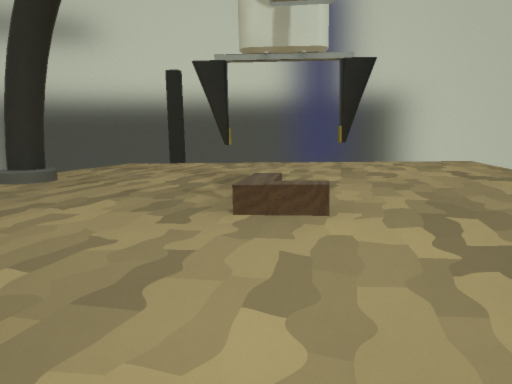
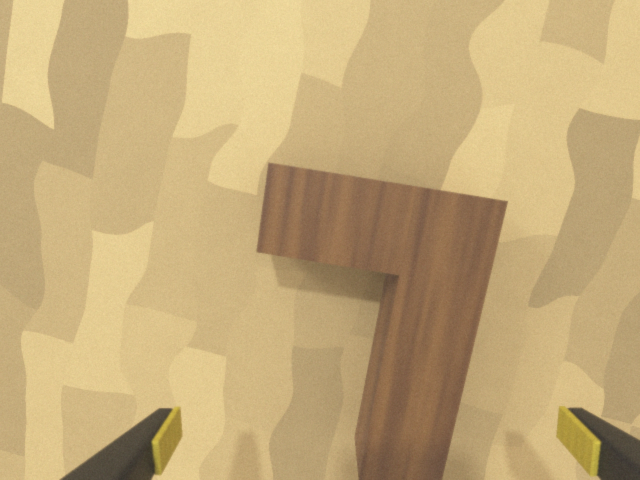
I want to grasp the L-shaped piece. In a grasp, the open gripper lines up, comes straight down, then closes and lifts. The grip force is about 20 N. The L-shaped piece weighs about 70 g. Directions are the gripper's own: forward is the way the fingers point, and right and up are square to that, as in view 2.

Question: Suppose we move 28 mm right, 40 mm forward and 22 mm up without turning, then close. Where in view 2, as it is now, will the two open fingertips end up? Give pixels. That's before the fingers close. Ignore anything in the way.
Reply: [292, 297] and [578, 295]

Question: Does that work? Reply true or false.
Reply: true
